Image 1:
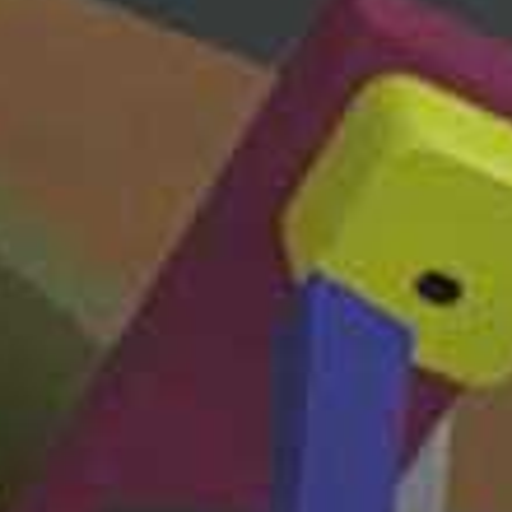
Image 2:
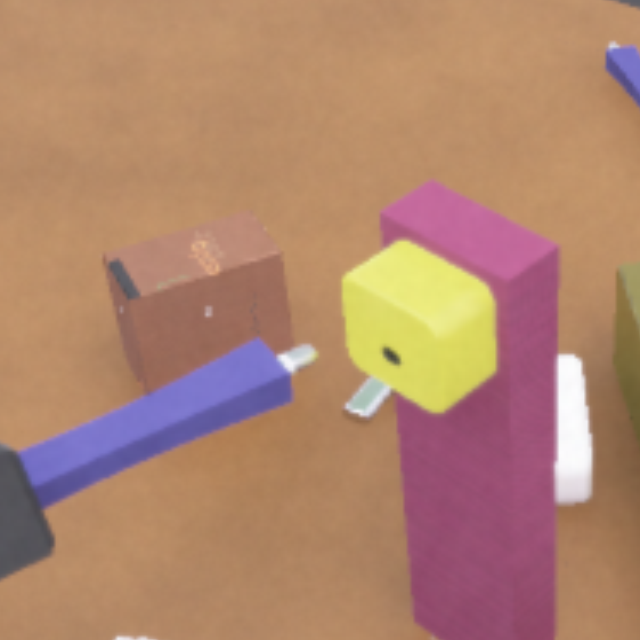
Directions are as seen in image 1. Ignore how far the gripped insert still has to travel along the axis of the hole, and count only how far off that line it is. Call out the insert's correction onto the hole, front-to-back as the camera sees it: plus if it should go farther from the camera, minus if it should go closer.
+7.1 mm

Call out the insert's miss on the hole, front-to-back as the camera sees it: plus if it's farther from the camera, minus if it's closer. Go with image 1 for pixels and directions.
-7.1 mm

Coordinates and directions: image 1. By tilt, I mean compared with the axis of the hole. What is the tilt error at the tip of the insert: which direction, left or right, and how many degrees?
Right, 8°

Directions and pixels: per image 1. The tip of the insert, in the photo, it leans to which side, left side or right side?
right

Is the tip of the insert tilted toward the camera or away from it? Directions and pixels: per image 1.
away

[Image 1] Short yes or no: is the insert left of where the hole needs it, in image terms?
Yes

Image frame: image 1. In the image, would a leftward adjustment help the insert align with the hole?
No
